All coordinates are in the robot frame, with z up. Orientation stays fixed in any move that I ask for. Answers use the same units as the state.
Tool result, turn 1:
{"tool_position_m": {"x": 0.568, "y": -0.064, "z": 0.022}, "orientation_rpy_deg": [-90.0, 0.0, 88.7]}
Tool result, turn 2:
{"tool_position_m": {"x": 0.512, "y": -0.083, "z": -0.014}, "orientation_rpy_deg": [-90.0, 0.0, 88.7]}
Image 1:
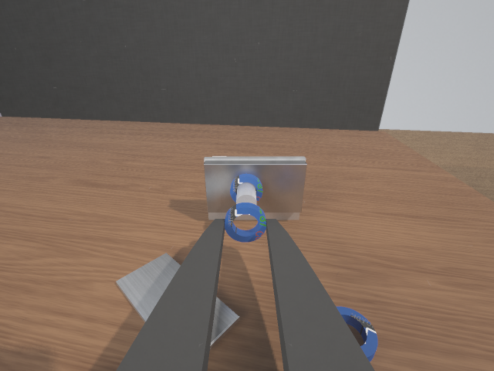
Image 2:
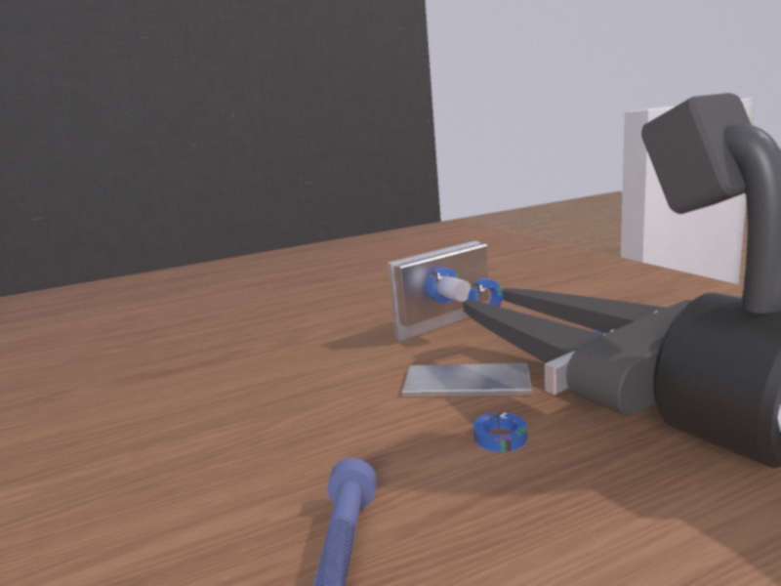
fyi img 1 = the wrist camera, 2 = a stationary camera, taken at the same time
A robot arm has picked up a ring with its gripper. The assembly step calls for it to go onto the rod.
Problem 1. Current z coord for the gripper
-0.014 m

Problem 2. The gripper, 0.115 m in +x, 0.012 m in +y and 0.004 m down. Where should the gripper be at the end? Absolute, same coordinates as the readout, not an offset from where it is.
{"x": 0.627, "y": -0.071, "z": -0.018}

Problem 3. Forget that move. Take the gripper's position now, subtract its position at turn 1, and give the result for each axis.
{"x": -0.056, "y": -0.019, "z": -0.036}
